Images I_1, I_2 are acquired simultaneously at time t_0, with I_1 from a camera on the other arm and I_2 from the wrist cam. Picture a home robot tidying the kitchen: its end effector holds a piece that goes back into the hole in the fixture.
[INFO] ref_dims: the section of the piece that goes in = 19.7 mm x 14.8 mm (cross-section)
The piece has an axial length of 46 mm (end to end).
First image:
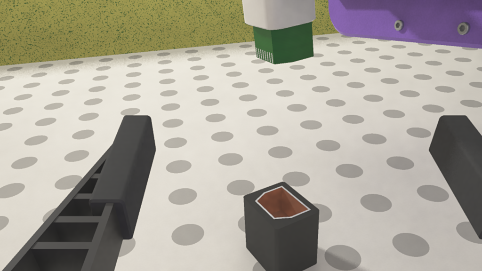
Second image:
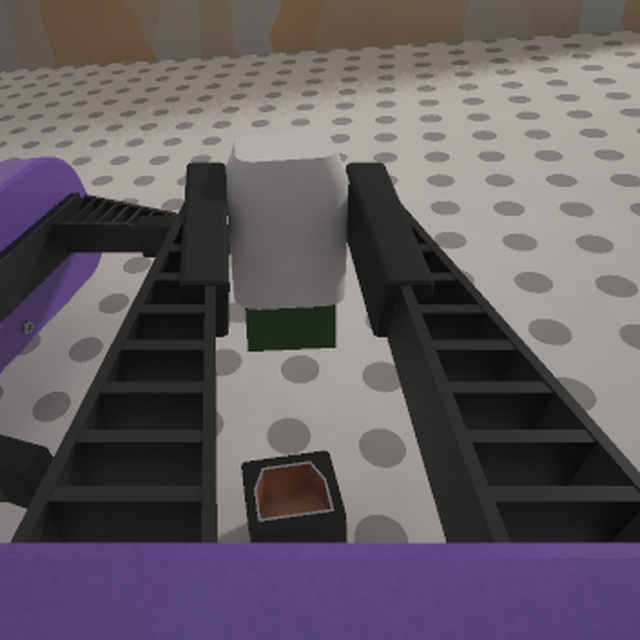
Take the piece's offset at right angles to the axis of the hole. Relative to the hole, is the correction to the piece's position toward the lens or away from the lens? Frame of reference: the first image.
Toward the lens
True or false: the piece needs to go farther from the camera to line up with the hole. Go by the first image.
False
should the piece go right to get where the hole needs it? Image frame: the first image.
no
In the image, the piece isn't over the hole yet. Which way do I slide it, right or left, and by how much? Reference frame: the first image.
Left, 1 mm
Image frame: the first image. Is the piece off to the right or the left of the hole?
It's off to the right.
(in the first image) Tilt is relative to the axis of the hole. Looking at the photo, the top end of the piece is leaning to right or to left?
left
